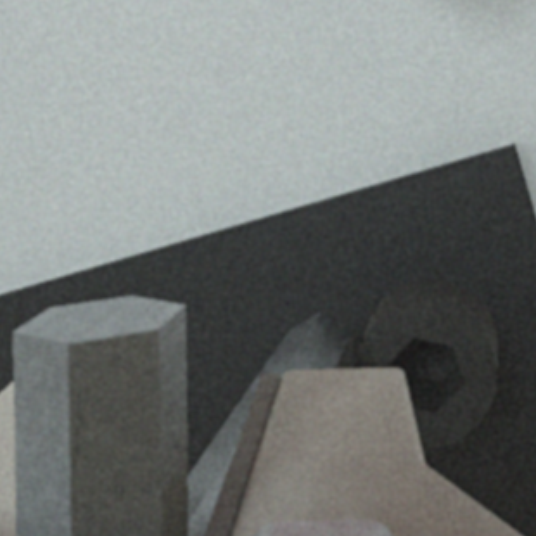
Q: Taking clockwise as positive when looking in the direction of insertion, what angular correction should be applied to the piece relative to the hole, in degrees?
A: -15°
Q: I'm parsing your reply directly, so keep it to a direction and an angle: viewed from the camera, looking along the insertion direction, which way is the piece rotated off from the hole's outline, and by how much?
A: clockwise 15°
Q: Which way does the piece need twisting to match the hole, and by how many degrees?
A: Counterclockwise, 15°
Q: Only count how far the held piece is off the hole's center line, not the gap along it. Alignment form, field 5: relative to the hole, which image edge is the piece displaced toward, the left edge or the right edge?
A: Left edge
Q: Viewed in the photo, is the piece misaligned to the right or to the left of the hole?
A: Left
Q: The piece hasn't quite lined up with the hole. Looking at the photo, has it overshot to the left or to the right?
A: It has overshot to the left.
